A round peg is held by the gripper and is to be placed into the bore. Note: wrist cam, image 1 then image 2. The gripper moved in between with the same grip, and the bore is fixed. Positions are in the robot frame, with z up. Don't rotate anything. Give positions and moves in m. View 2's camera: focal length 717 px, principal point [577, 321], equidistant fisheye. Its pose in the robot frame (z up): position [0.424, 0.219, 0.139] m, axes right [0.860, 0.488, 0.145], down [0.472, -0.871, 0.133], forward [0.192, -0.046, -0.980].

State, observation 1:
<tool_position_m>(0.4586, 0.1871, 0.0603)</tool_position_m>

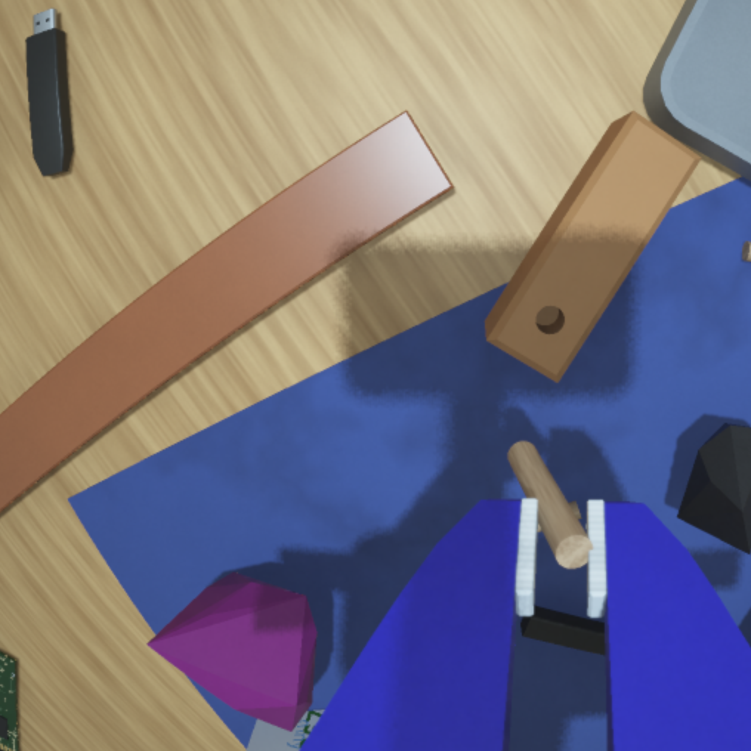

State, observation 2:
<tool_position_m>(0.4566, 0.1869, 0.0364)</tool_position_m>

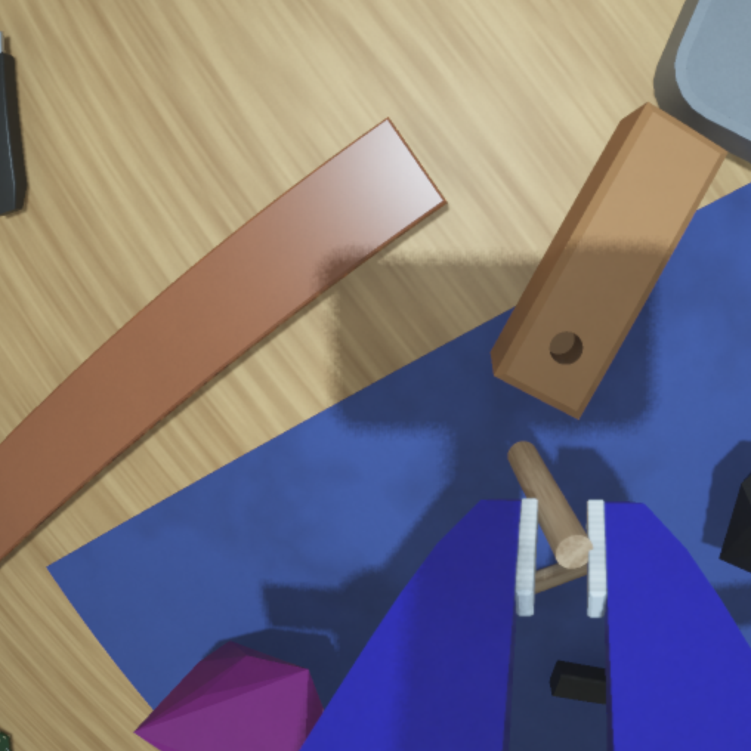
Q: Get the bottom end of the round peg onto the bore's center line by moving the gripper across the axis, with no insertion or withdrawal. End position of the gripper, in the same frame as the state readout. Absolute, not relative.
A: (0.4563, 0.2073, 0.0364)
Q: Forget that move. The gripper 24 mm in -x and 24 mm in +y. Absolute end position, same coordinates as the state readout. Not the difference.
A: (0.4326, 0.2109, 0.0364)
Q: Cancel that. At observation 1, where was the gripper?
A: (0.4586, 0.1871, 0.0603)
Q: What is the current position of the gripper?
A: (0.4566, 0.1869, 0.0364)
